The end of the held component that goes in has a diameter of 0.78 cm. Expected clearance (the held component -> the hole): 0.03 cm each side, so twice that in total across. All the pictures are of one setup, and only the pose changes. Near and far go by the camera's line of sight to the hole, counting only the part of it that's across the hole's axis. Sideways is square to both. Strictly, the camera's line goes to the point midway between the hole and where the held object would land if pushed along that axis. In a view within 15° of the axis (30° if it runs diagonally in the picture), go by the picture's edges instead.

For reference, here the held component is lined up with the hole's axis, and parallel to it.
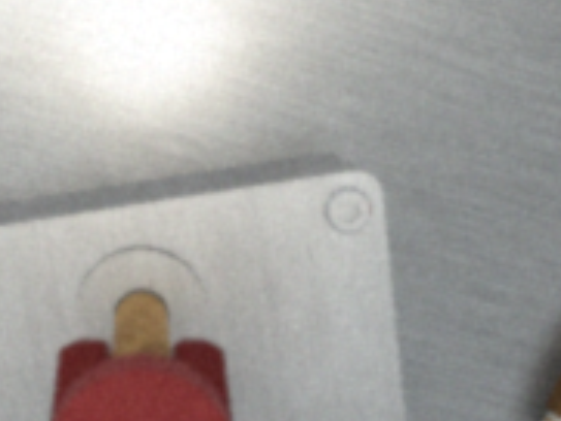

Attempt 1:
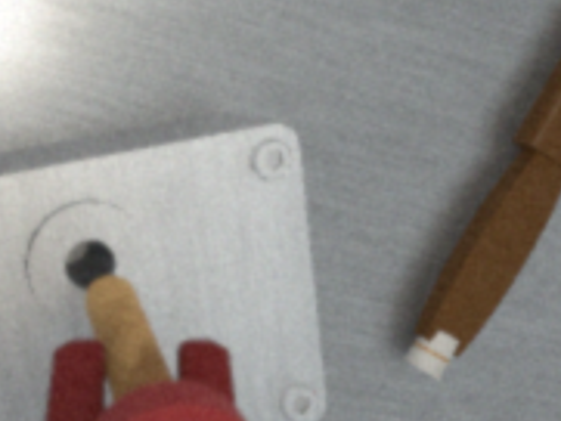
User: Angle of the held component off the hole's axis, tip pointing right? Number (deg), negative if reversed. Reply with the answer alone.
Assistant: 6
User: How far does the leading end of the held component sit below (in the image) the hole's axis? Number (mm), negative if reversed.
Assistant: 2.3

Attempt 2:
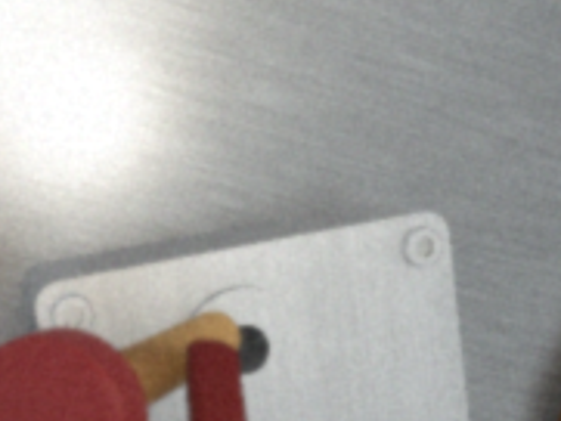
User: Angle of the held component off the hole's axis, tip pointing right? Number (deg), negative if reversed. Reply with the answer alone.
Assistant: 33
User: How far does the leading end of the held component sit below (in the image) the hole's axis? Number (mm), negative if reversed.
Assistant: -4.8

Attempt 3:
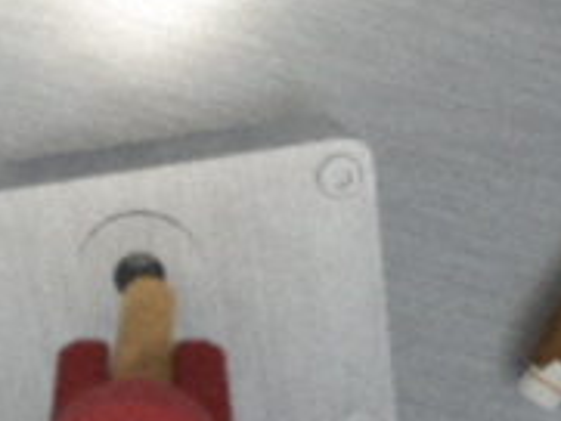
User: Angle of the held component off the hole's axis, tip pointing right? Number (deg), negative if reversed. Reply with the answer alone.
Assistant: 2
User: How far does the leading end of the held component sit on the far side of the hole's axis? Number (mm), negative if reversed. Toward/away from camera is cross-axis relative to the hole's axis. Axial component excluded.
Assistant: 0.8

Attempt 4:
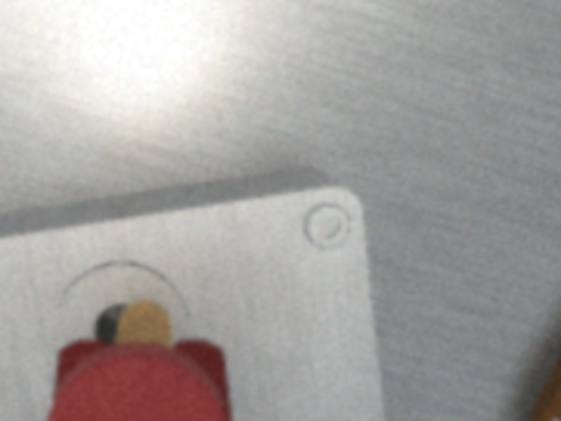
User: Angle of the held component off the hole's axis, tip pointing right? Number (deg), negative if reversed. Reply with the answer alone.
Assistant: 1
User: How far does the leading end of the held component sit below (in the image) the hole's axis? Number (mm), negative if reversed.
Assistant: -1.1

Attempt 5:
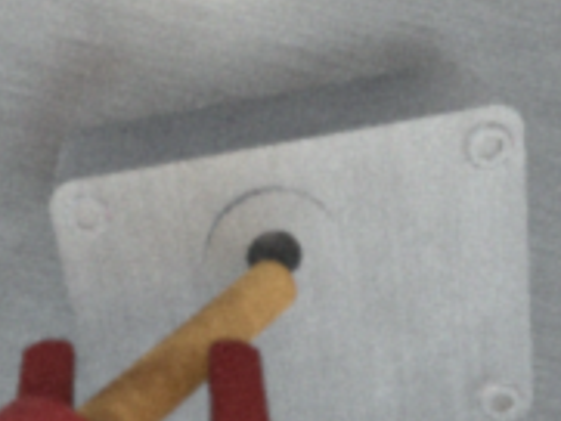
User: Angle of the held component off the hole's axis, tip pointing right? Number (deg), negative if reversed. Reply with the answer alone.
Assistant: 34
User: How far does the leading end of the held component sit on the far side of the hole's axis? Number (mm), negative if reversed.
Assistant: 0.7

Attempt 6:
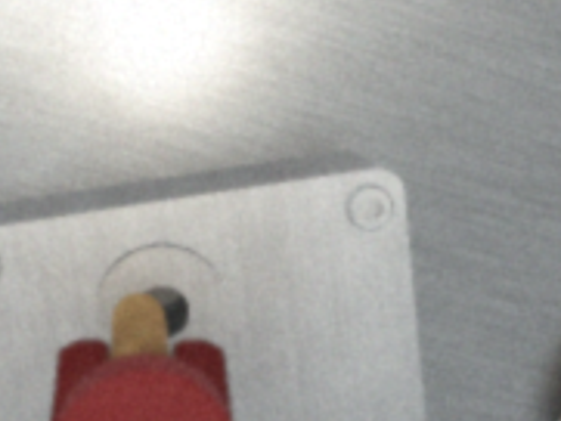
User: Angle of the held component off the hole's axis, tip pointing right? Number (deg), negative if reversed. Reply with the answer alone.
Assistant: -1
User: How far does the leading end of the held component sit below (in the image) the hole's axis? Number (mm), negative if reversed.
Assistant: 0.5

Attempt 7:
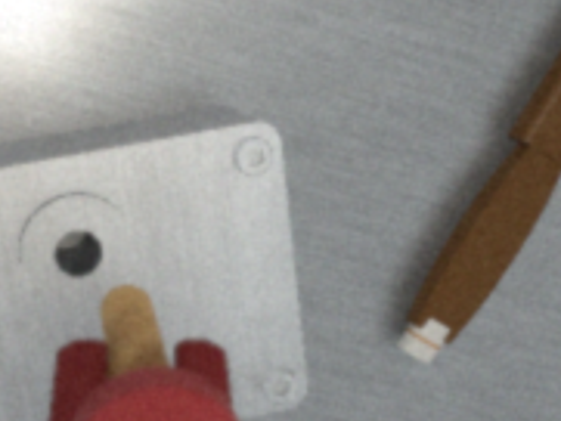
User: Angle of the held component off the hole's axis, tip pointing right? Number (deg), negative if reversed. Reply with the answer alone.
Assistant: 5
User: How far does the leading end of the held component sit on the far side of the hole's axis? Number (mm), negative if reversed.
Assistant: 3.5
